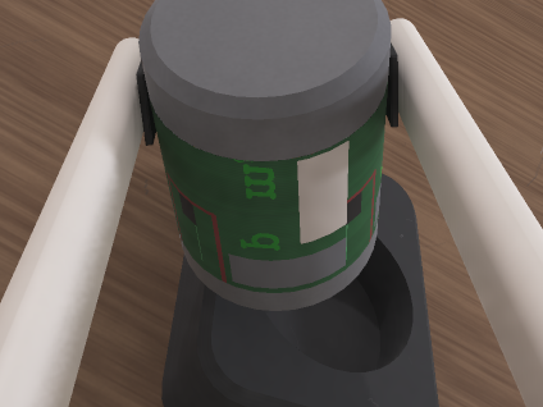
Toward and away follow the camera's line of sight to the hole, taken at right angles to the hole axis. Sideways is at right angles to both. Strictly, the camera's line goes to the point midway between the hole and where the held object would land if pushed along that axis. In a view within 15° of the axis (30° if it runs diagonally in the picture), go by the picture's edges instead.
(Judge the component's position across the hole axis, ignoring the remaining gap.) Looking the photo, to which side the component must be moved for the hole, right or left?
Right
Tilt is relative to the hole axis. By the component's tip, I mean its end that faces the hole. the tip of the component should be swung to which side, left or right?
left
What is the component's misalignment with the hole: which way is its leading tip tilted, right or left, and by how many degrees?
Right, 22 degrees
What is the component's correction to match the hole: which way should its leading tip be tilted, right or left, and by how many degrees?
Left, 22 degrees
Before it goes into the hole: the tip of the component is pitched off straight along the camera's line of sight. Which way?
Away from the lens
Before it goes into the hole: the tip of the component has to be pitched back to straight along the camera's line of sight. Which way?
Toward the lens
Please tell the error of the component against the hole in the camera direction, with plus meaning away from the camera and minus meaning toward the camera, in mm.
-12.6 mm
